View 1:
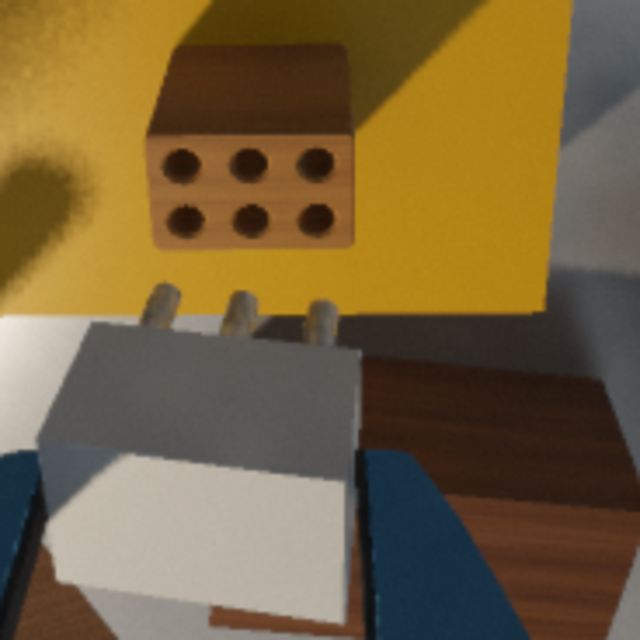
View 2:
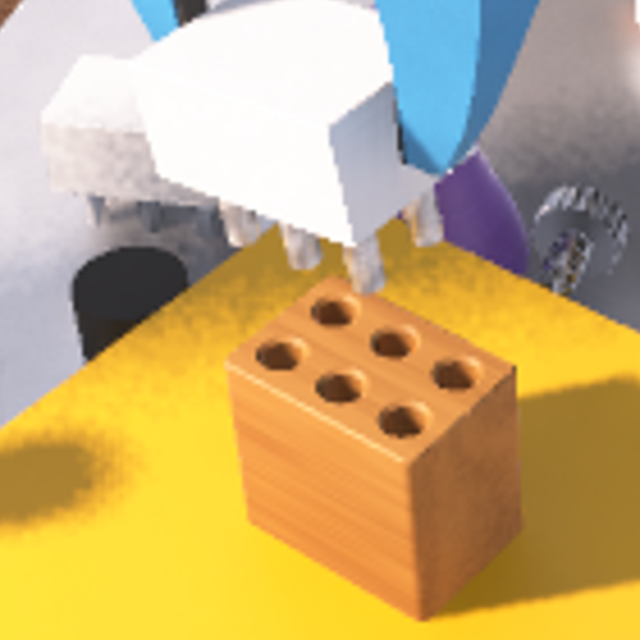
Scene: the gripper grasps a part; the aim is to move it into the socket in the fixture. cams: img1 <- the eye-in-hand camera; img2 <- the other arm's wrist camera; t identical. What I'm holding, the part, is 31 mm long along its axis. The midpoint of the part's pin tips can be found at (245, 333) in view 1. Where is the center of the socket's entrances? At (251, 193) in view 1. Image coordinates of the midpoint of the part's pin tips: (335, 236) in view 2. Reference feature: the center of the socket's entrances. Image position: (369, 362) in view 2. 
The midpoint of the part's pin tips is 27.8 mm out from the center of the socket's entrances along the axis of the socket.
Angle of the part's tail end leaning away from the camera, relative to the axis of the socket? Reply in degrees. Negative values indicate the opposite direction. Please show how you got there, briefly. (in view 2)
Leading end at (335, 236)
30 mm back along its center line: (290, 53)
If it were straight, that would be at (316, 59)
The difference has a component of 10.3 px farther from the camera
At about 4.25 px/mm, that's 10.3 / 4.25 = 2.4 mm
Its tail end leans asin(2.4 / 30) = 5° that way, so its leading end points closer to the camera
So: +5
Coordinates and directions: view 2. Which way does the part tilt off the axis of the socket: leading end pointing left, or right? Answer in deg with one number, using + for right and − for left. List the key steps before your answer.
Leading end at (335, 236)
30 mm back along its center line: (290, 53)
If it were straight, that would be at (316, 59)
The difference has a component of 25.8 px left
At about 7.64 px/mm, that's 25.8 / 7.64 = 3.4 mm
Its tail end leans asin(3.4 / 30) = 7° that way, so its leading end points right
So: +7
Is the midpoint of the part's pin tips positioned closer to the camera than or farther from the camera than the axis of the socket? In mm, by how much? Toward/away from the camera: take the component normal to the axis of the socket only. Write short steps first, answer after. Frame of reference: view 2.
View 2: leading end at (335, 236), socket at (369, 362)
View 1: leading end at (245, 333), socket at (251, 193)
Let g be the gap along the axis, d the offset away from view 2's camera, and s the offset to the right in view 2
s ≈ -3.0 mm
In view 2 it looks 18.0 mm out along the axis: 0.74 g + 0.67 d = 18.0
In view 1 it looks 20.4 mm out along the axis: 0.6 g - 0.49 d - 0.63 s = 20.4
Solving: g = 27.8 mm, d = -3.8 mm
So: closer, 3.8 mm
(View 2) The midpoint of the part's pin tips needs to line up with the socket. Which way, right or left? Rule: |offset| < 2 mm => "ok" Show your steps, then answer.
Leading end at (335, 236), socket at (369, 362)
Gap along the axis ≈ 27.8 mm
Pushed straight in, it lands at (350, 382)
Its miss has a component of 20.2 px left
Scale that way ≈ 6.8 px/mm
Offset = 20.2 / 6.8 = 3.0 mm
So: right
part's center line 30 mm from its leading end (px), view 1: (194, 528)
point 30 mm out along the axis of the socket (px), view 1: (238, 319)
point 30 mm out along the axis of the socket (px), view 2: (353, 204)
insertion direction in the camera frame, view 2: [0.01, 0.80, 0.60]
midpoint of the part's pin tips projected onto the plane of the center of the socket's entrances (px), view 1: (255, 215)
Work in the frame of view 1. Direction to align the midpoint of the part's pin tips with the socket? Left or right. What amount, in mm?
left, 1.2 mm
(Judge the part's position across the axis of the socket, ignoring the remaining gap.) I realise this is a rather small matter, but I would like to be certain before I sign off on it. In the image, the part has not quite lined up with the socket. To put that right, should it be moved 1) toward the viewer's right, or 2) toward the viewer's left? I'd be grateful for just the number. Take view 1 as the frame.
2
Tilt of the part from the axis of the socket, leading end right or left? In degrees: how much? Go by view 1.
right, 8°
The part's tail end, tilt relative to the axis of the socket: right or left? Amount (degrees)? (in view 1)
left, 8°
